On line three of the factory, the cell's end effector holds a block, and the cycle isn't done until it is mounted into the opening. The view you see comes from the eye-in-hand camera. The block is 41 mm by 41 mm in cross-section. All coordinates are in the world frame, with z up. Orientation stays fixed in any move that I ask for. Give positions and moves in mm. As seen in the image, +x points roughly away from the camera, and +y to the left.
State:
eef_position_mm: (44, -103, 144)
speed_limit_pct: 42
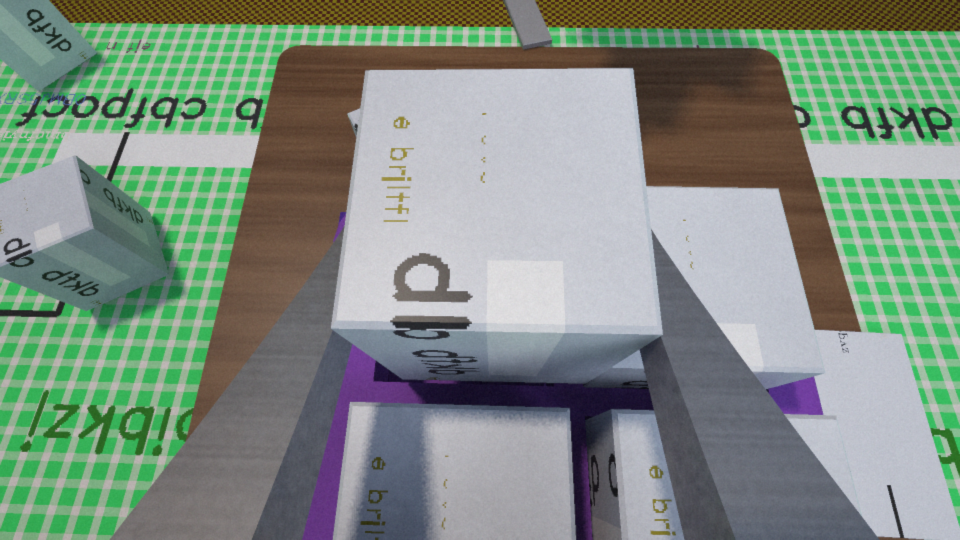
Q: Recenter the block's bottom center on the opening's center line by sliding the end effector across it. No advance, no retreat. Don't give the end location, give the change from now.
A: (0, 7, 0)

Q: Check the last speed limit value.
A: 42%
